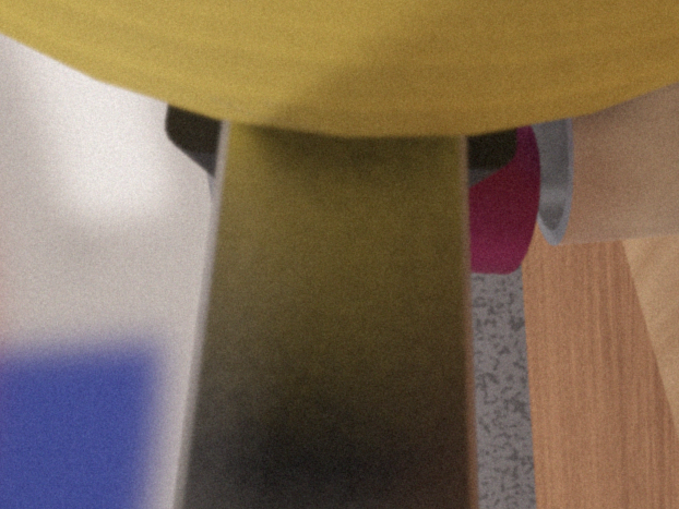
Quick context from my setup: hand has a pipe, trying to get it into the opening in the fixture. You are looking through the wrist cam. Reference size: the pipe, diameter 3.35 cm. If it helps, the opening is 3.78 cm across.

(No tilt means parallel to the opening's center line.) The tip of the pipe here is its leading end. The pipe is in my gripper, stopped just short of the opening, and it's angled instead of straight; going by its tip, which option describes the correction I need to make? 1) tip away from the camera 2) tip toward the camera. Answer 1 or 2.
2
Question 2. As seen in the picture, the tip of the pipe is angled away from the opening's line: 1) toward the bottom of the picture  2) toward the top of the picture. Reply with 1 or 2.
1
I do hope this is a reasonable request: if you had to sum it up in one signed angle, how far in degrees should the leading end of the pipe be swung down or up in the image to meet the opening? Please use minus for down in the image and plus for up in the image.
+10°
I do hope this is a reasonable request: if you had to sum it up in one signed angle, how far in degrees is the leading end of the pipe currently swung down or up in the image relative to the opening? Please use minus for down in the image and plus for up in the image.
-10°
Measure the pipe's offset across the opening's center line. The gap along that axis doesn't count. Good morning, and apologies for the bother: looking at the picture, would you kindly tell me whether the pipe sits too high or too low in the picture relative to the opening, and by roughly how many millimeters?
Too low, by 10.9 mm
